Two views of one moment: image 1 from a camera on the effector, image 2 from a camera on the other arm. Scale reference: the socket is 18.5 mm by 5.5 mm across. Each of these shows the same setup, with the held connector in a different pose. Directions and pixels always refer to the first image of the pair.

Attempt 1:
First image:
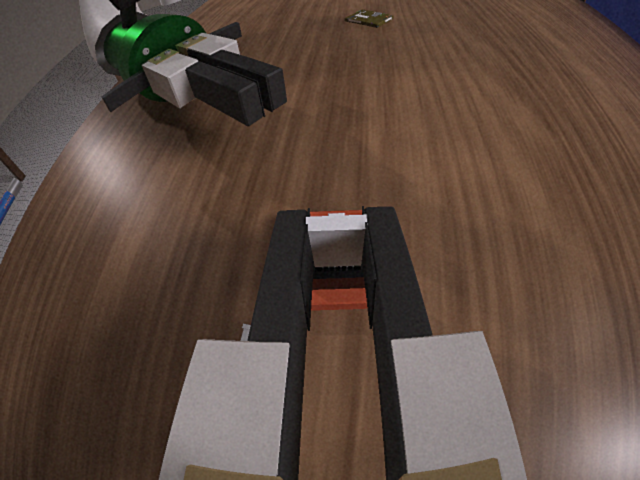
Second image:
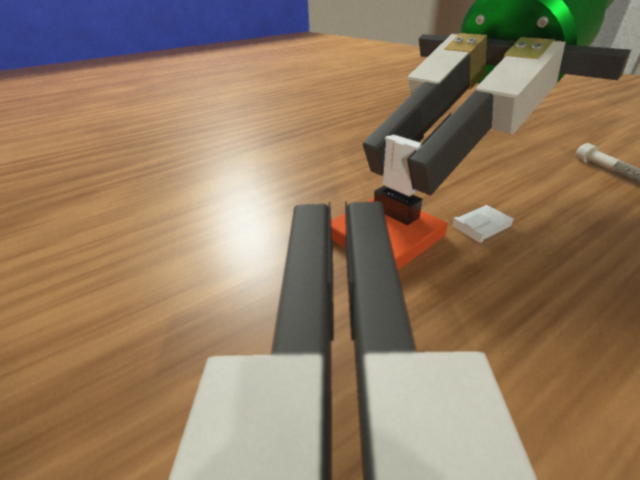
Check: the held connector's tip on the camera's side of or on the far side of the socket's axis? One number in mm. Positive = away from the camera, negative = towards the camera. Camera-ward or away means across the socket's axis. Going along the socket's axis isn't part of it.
0.0

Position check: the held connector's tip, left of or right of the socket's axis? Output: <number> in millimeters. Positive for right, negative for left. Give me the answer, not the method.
0.0

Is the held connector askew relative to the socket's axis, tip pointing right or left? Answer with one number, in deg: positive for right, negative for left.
0

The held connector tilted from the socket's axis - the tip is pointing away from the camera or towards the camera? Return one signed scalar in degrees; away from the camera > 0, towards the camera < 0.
0
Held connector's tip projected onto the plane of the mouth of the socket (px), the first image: (337, 264)

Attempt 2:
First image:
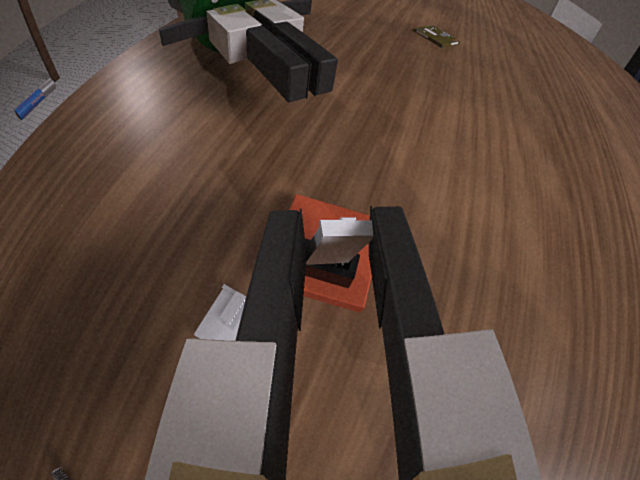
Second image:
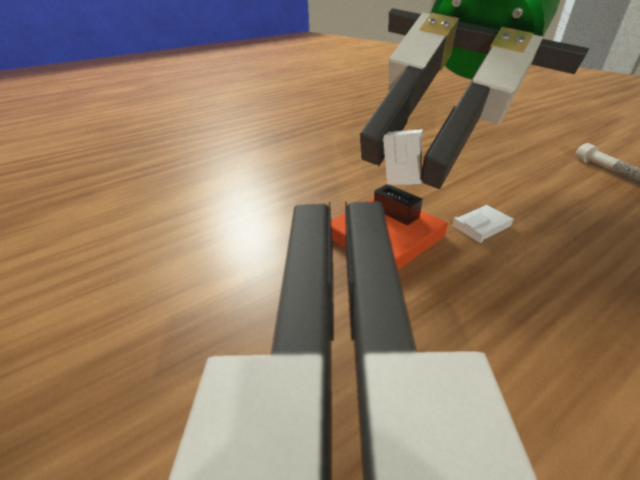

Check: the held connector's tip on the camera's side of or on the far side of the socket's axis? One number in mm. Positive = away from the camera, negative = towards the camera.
-3.2

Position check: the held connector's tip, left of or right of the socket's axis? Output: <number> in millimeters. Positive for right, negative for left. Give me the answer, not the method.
-1.3

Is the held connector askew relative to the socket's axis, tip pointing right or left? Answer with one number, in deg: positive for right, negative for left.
-11

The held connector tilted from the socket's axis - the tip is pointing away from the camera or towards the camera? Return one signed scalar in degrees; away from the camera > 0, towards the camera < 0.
0
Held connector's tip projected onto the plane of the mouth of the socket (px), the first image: (324, 264)
